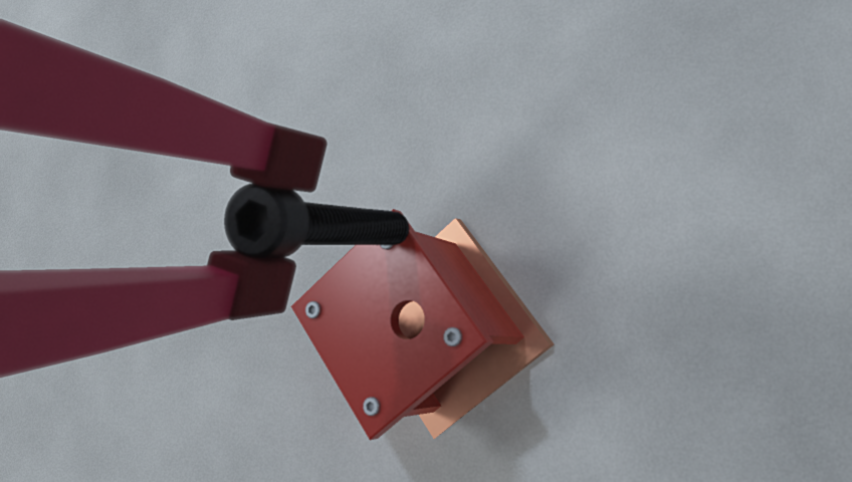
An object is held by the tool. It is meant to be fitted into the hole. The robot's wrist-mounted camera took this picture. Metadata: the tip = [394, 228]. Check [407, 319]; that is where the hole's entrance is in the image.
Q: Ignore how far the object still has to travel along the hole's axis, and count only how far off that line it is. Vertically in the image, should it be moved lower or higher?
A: Lower
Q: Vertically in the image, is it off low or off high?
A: High
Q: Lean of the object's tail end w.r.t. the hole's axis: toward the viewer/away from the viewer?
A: Toward
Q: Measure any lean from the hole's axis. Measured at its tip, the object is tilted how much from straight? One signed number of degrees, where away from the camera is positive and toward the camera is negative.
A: +7°
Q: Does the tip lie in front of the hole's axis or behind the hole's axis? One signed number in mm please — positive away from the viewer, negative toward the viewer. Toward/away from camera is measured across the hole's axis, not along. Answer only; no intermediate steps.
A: 6.7
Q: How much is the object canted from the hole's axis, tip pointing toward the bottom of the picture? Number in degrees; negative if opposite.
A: -6
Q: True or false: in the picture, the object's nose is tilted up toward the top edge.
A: True
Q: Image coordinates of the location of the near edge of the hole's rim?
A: [424, 323]
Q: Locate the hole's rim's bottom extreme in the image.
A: [403, 339]
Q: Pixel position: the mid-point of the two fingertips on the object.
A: [288, 221]
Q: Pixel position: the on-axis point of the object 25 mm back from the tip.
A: [342, 225]
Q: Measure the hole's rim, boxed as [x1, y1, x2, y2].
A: [390, 300, 424, 339]
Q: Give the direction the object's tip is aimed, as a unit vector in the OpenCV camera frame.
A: [0.38, 0.01, 0.92]
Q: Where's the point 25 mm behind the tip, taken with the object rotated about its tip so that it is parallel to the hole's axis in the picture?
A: [332, 210]
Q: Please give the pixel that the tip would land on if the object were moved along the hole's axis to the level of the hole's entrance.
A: [398, 229]
